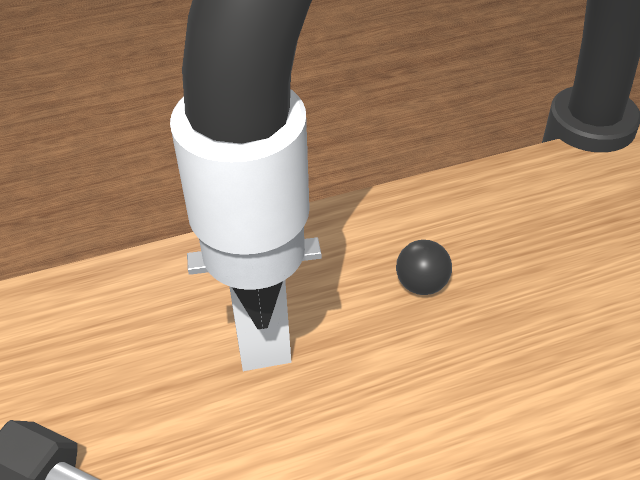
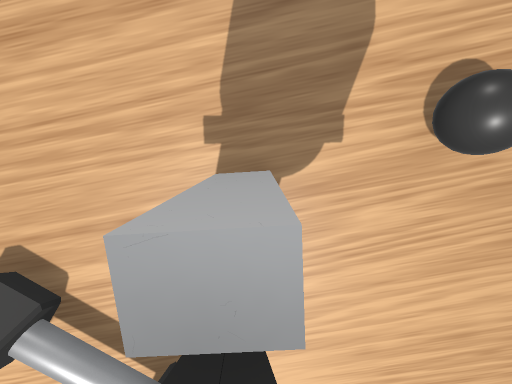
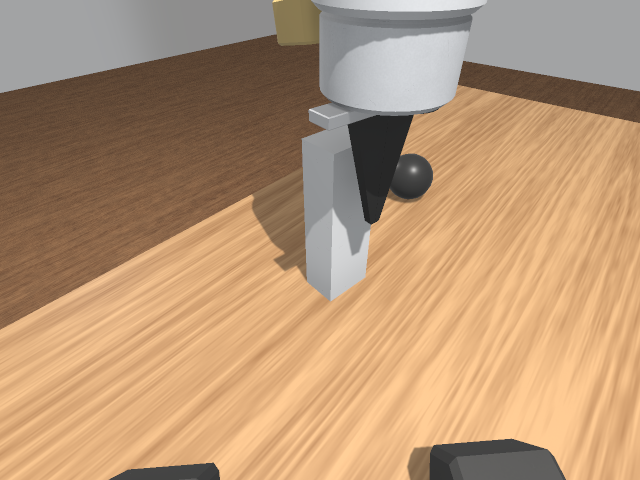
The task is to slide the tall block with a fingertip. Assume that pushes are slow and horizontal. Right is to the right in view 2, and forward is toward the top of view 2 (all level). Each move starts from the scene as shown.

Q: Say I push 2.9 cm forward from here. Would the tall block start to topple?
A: Yes

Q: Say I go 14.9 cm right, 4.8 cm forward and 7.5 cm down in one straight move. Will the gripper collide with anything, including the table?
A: Yes

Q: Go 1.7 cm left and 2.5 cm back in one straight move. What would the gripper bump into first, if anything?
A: Nothing

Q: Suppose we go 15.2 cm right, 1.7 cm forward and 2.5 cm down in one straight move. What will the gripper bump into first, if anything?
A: Nothing
